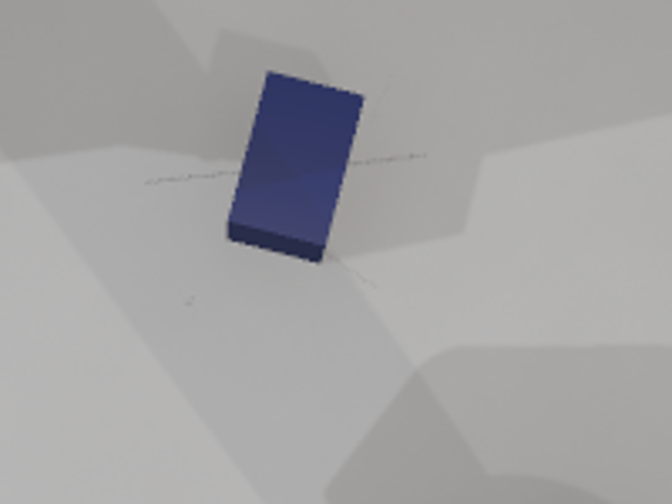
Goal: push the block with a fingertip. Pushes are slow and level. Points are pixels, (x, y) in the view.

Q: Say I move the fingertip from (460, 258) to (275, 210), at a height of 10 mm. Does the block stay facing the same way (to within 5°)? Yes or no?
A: No
